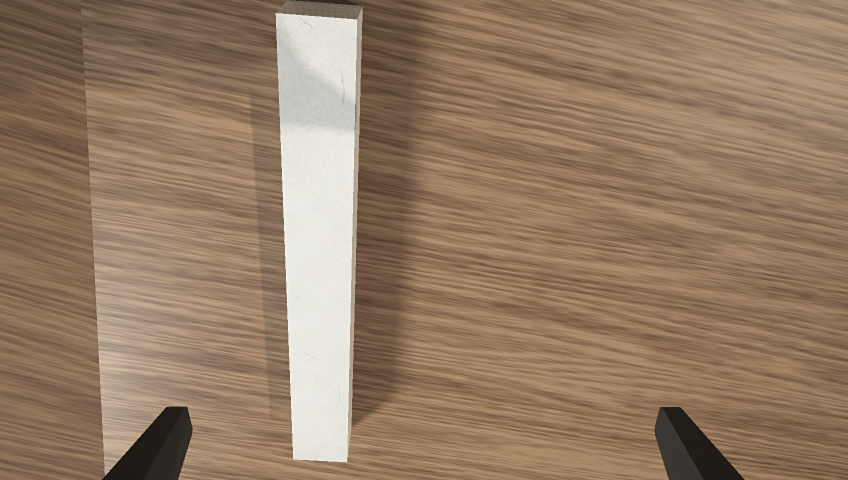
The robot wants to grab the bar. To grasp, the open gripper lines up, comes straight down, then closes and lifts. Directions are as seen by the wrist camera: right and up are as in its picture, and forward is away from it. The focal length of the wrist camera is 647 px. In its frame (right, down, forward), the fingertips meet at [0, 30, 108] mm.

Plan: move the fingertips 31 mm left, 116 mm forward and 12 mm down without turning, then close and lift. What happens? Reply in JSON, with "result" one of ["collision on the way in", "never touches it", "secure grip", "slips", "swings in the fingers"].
{"result": "secure grip"}
